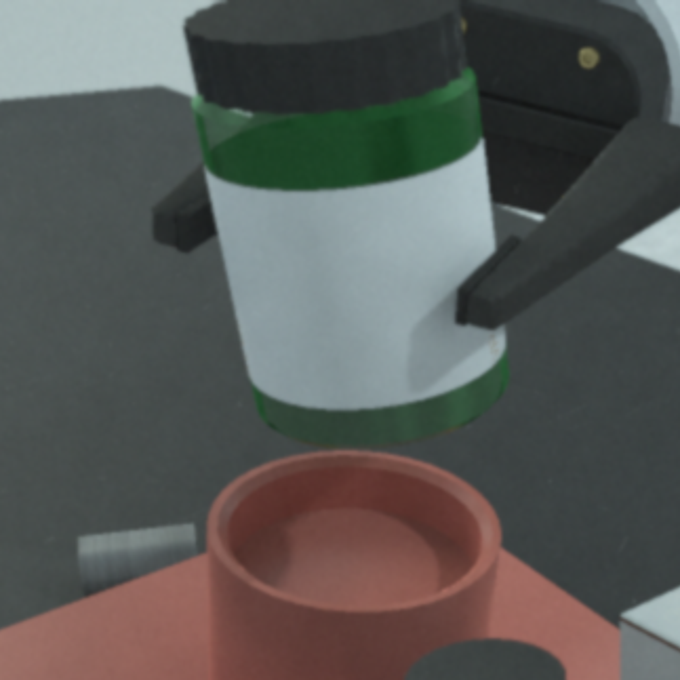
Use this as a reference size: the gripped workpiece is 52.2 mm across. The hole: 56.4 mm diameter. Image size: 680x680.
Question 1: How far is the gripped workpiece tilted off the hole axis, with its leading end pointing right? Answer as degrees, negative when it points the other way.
12
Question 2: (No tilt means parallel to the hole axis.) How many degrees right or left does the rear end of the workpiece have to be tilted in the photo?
12° right.
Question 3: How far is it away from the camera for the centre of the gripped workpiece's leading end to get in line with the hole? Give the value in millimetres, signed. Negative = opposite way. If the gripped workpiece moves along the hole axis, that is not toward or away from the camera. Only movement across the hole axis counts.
6
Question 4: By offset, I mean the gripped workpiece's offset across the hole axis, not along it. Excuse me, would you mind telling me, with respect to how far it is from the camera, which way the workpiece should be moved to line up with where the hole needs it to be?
Farther from the camera
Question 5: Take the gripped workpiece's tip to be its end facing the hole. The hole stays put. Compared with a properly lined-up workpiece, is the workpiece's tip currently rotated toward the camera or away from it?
The tip is rotated 3° toward the camera.
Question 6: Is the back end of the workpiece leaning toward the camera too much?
No
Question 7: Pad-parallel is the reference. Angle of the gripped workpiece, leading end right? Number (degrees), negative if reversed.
12
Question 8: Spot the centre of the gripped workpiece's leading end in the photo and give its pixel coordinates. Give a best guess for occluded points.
(385,394)
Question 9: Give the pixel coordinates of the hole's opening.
(357,525)
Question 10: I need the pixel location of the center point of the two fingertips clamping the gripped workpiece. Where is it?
(319,270)
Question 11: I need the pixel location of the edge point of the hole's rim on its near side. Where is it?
(352,599)
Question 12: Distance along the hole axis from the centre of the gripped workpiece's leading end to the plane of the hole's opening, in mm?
38 mm
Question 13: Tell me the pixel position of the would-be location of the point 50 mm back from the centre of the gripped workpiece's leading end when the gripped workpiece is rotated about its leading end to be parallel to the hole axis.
(400,167)
